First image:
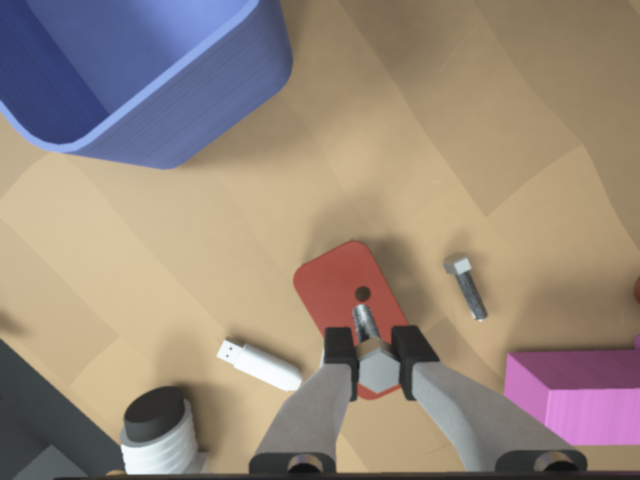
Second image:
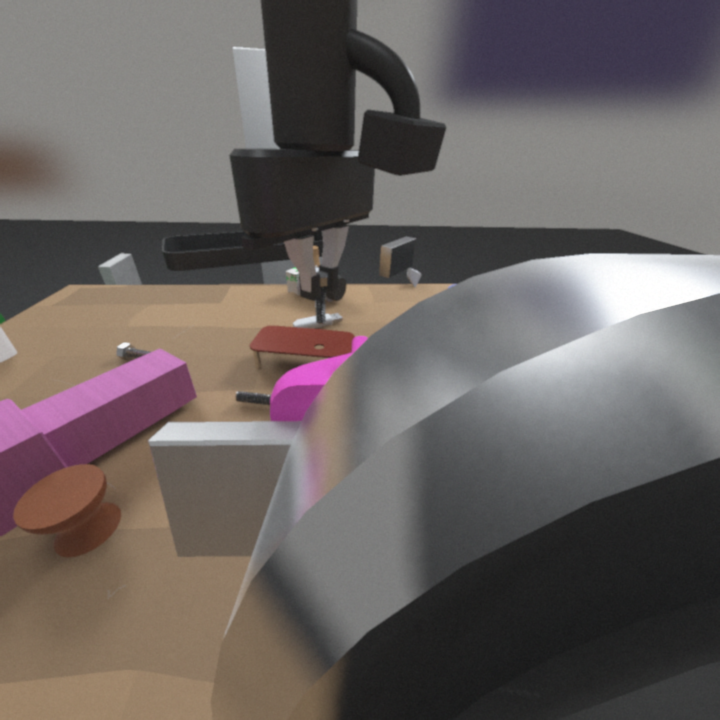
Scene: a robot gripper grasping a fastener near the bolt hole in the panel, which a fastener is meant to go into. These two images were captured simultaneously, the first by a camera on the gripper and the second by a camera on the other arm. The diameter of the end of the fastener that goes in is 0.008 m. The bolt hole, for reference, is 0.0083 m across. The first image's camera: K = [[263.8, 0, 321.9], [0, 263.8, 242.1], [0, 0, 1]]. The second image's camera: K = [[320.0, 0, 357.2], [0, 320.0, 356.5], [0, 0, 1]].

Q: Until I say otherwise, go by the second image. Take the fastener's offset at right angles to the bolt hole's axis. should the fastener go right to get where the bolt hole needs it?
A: no
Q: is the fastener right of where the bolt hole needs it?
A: yes
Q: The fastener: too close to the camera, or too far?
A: Too far
